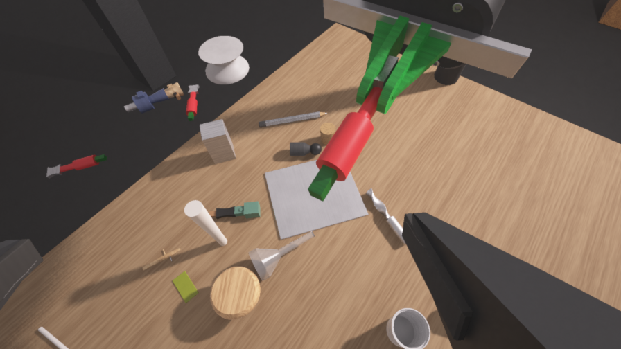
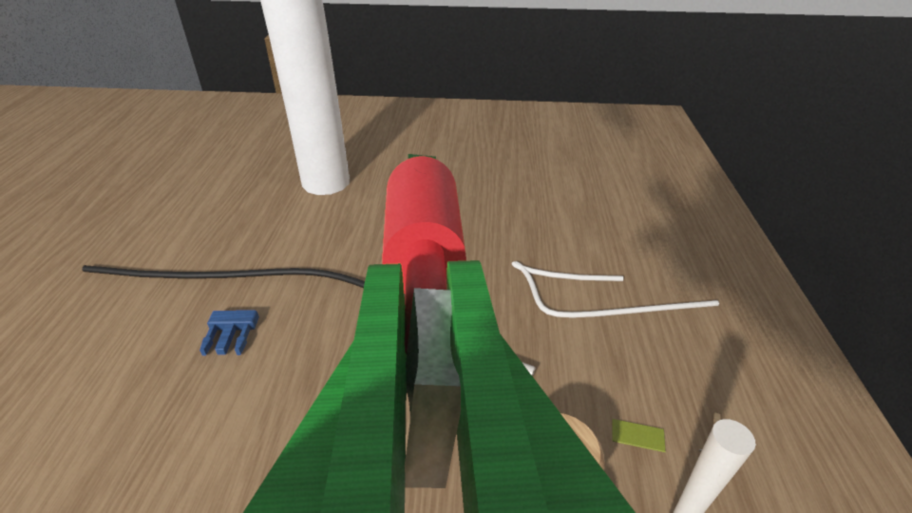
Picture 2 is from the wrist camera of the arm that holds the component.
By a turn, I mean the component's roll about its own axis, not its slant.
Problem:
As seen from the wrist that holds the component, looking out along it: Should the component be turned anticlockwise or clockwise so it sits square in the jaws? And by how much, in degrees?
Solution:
8° anticlockwise

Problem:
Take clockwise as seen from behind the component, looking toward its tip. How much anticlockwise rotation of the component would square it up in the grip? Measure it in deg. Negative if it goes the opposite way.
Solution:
+8

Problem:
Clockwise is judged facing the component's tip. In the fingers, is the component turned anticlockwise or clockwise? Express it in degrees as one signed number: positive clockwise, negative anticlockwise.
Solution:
-8

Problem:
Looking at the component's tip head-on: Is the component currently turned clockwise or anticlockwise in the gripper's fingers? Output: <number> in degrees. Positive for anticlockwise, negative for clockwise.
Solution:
+8
